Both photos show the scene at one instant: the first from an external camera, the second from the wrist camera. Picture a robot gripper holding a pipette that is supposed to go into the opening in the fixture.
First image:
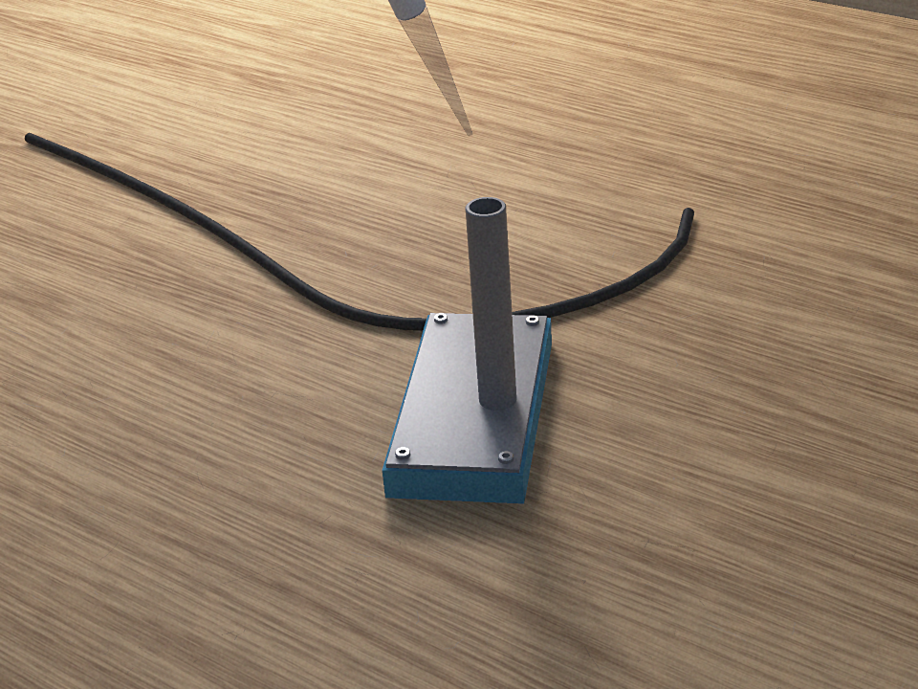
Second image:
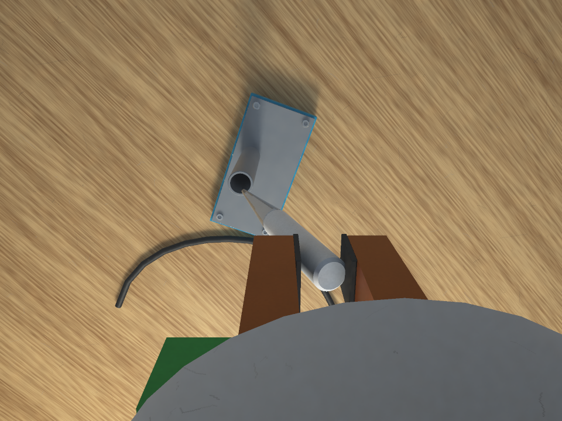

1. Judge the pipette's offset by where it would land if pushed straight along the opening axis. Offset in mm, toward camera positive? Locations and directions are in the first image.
4.8 mm
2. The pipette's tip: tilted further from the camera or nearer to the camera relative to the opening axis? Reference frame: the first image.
Further
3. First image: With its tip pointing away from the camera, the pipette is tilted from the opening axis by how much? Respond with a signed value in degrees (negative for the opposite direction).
4
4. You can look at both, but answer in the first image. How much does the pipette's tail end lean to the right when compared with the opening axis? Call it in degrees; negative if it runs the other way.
-19
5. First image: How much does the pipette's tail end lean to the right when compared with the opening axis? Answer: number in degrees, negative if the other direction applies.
-19
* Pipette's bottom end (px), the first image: [470, 134]
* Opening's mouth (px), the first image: [485, 206]
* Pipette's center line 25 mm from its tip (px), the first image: [441, 74]
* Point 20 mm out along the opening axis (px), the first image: [482, 156]
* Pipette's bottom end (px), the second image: [243, 191]
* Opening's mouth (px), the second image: [240, 183]
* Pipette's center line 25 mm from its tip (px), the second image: [257, 204]
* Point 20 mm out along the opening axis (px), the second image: [237, 192]
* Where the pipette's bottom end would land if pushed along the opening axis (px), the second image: [248, 176]
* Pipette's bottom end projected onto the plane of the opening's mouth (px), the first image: [475, 213]
